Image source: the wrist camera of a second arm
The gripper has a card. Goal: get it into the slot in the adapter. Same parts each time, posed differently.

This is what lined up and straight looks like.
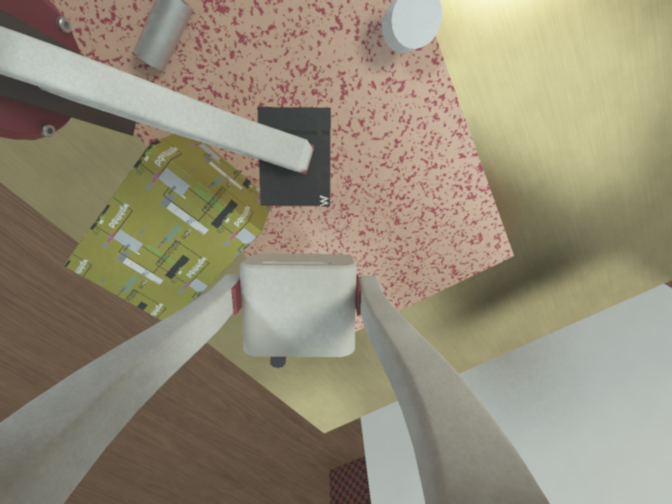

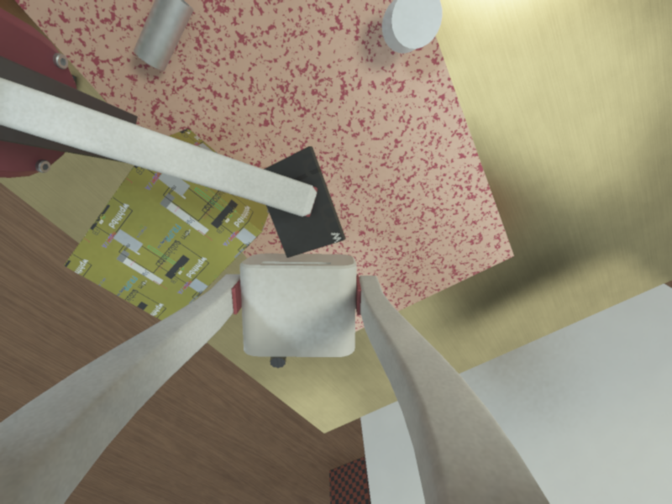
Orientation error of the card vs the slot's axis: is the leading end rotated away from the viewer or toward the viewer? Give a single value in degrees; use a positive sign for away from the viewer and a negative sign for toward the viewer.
-4

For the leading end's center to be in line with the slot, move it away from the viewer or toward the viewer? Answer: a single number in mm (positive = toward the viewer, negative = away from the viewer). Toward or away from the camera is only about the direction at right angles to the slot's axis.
-2.7
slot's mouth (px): (296, 262)
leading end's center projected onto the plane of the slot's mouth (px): (315, 264)

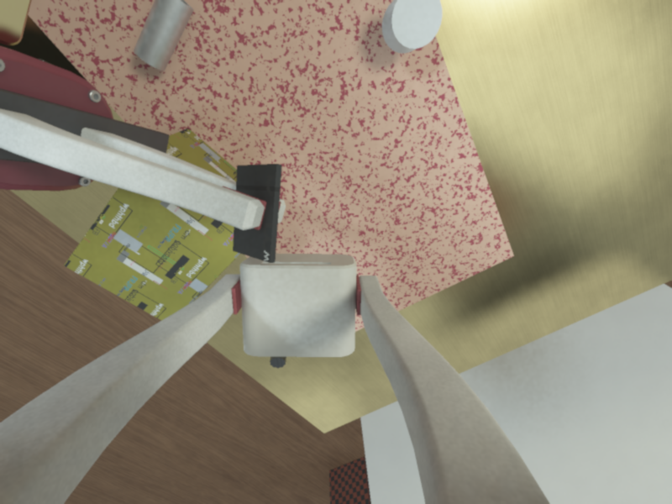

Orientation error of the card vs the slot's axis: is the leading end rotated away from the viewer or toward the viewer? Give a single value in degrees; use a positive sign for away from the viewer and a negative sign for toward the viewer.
-1
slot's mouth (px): (296, 262)
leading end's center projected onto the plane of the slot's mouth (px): (252, 262)

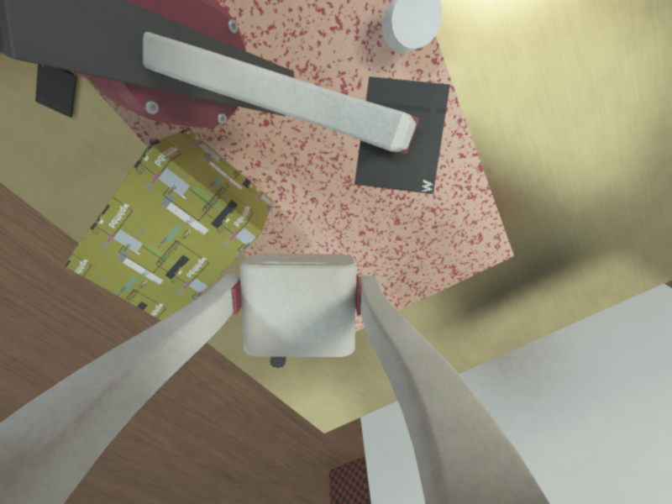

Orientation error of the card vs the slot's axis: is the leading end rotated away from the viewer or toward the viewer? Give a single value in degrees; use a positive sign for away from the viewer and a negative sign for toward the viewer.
-6

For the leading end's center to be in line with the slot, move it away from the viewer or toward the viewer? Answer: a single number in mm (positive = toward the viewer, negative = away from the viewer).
-11.2
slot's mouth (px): (296, 262)
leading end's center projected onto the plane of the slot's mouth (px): (389, 271)

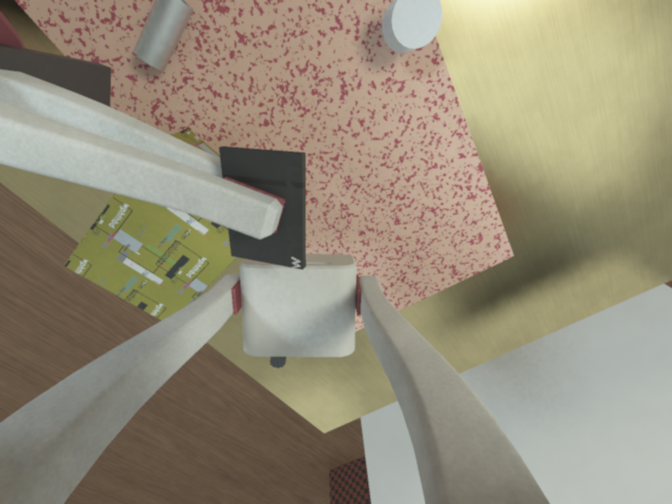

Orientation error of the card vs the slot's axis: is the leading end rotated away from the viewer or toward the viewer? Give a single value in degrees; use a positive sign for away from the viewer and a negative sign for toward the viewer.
14

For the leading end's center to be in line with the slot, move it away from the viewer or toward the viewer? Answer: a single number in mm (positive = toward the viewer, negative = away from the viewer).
-16.6
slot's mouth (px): (296, 262)
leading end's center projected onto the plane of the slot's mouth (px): (268, 275)
